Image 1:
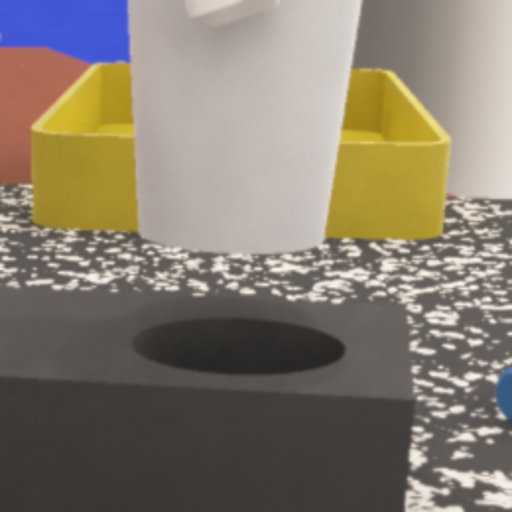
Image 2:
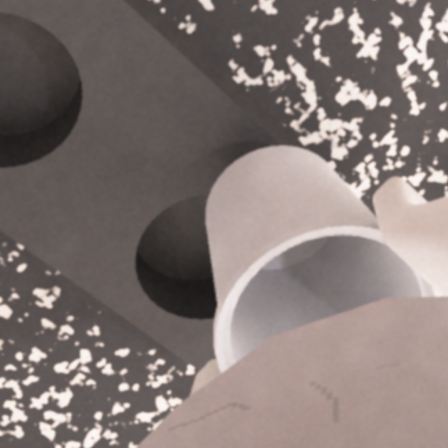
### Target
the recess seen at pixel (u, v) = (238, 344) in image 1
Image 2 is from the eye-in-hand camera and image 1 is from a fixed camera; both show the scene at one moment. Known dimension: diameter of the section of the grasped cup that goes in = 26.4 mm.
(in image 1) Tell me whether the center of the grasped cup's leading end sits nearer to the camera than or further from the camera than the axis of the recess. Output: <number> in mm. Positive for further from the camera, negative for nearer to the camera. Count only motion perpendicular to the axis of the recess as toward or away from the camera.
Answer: 19.2

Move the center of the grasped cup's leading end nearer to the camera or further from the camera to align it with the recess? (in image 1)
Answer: Nearer

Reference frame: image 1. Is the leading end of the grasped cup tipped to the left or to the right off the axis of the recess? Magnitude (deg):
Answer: 1° left

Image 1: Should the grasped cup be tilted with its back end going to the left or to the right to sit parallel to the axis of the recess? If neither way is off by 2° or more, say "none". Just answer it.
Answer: none

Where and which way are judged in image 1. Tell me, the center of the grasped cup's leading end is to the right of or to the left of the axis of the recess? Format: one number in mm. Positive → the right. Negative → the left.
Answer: -1.6

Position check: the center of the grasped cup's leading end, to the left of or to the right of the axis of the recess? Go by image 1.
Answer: Left
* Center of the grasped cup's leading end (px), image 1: (230, 234)
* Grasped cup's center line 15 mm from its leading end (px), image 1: (236, 126)
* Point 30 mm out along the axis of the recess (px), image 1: (247, 113)
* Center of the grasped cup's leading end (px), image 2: (275, 210)
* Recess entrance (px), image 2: (207, 258)
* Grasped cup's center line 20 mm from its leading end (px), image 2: (301, 264)
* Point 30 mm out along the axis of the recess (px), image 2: (231, 344)
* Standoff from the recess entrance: 10.9 mm
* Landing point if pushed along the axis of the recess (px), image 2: (264, 185)
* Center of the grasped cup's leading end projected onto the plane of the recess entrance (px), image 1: (228, 309)
